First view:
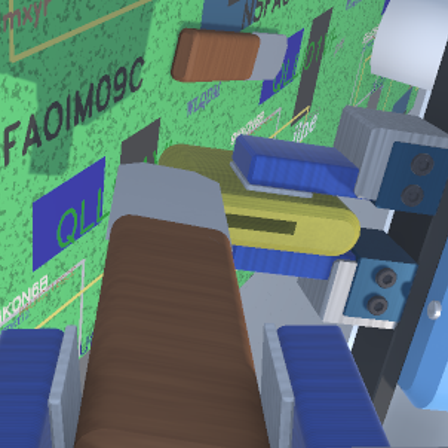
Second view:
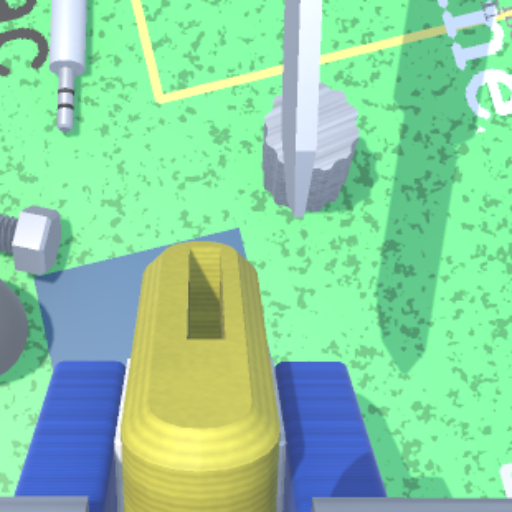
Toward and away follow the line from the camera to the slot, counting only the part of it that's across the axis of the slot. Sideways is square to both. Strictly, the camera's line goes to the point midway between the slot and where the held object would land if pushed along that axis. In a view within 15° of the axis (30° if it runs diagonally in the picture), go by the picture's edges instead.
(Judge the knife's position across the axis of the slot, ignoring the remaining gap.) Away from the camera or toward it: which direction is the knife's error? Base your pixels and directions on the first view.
Toward the camera.
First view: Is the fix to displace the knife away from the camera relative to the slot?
Yes
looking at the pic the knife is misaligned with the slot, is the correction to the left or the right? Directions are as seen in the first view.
to the right
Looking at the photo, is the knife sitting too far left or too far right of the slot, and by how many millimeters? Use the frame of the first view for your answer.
Too far left, 10 mm
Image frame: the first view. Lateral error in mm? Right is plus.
-10 mm
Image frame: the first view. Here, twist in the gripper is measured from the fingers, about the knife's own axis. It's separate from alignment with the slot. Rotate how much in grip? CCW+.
+12°
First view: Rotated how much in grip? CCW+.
-12°
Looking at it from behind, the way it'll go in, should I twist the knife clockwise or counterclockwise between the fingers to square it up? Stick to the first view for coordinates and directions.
counterclockwise
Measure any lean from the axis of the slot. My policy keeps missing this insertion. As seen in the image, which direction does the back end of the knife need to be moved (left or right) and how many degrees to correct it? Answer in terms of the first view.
Right, 6 degrees
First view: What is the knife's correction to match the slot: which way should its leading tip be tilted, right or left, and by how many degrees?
Left, 6 degrees
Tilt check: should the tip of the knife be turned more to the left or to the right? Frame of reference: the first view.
left
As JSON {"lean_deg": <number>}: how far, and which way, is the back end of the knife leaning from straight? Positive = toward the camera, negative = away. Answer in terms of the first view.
{"lean_deg": 5}
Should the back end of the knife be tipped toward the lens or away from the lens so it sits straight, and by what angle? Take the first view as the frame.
Away from the lens, 5°
